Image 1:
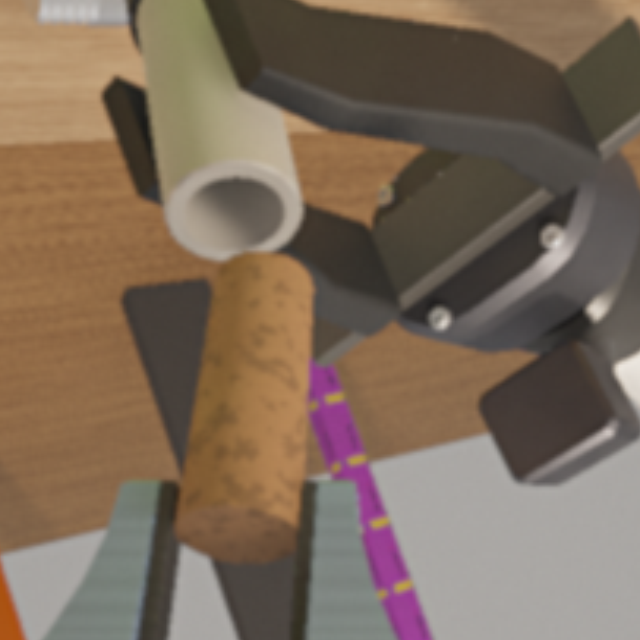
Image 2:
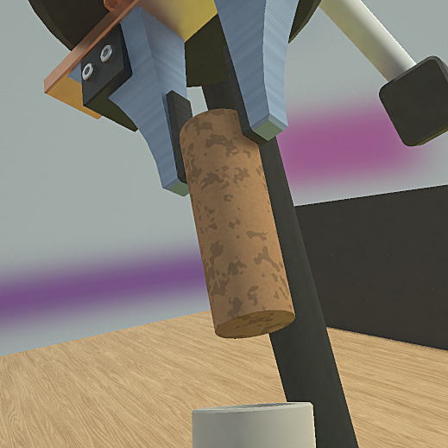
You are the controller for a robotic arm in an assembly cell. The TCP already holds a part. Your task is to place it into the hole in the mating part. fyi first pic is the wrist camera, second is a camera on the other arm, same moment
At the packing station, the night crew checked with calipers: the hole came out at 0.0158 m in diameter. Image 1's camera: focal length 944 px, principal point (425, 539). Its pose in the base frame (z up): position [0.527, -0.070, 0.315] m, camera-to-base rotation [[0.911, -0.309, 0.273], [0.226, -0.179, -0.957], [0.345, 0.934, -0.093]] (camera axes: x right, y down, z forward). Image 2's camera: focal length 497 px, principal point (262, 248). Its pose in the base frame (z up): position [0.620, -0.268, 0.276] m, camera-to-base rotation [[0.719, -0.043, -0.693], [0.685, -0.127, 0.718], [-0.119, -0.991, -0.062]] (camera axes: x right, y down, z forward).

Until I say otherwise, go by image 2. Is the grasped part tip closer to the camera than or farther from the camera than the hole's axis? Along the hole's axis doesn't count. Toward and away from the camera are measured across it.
closer
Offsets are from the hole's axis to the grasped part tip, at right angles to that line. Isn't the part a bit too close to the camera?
Yes
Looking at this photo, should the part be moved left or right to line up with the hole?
It should be moved left.
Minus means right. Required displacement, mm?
1.3 mm
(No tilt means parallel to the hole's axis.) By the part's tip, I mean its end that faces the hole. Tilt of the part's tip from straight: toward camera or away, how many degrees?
Toward, 10.4°
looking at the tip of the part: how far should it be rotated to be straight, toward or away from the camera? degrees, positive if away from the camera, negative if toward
+10.4°
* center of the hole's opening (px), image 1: (235, 215)
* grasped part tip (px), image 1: (264, 285)
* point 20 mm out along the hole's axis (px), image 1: (253, 315)
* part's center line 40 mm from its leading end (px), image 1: (240, 513)
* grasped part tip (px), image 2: (255, 325)
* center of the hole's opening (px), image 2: (252, 405)
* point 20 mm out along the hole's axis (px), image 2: (246, 294)
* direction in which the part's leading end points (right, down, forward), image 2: [0.20, 0.88, -0.43]
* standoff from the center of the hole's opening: 13.9 mm
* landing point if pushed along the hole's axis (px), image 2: (259, 405)
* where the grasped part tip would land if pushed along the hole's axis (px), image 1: (251, 217)
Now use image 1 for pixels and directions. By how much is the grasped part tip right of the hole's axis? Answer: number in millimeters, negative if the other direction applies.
2.4
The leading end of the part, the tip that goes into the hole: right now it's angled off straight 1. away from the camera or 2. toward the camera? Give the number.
1
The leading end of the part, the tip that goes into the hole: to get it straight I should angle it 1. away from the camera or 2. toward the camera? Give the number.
2
